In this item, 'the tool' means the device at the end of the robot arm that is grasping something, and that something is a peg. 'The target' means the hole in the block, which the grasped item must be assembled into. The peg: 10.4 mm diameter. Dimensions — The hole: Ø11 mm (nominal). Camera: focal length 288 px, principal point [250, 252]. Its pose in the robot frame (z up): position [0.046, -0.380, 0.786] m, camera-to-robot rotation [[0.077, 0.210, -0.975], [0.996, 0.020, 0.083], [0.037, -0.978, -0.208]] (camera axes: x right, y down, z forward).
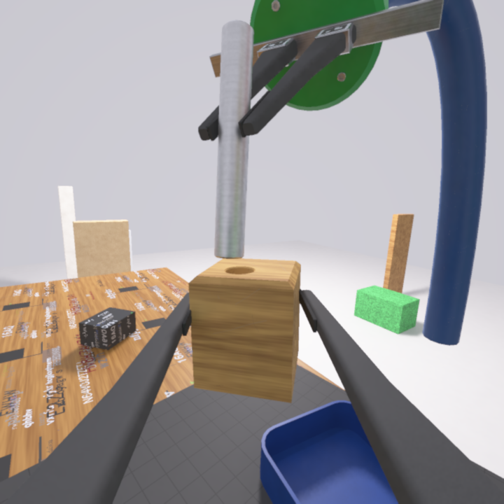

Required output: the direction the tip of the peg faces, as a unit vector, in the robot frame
[0.10, -0.02, -0.99]

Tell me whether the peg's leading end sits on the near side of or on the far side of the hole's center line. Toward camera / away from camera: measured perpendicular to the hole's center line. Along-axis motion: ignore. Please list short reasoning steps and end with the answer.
Tip at [229, 257], hole at [239, 270]
Gap along the axis ≈ 7.0 mm
Pushed straight in, it lands at [229, 276]
Its miss has a component of 6.3 px to the near side
Scale that way ≈ 0.72 px/mm
Offset = 6.3 / 0.72 = 8.8 mm
=> near side

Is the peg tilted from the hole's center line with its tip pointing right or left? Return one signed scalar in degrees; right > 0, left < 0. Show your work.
Tip at [229, 257]
50 mm back along its center line: [234, 107]
If it were straight, that would be at [225, 101]
The difference has a component of 9.5 px right
At about 3.11 px/mm, that's 9.5 / 3.11 = 3.1 mm
Its back end leans asin(3.1 / 50) = 4° that way, so its tip points left
=> -4

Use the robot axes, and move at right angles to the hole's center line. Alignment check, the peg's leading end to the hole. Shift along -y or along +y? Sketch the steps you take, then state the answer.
Move right ≈ 3.8 mm, along [0.02, 1.00, 0.04]
Move to the far side ≈ 8.8 mm, along [-1.00, 0.02, -0.02]
y: 3.8 × 1.0 + 8.8 × 0.02 = 4.0 mm
=> +y

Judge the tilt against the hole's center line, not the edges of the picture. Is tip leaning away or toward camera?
toward

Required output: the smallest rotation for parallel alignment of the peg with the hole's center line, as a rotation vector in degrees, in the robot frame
[4, 5, 0]
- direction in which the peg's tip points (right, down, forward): [-0.05, 0.99, 0.10]
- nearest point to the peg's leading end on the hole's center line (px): [239, 252]
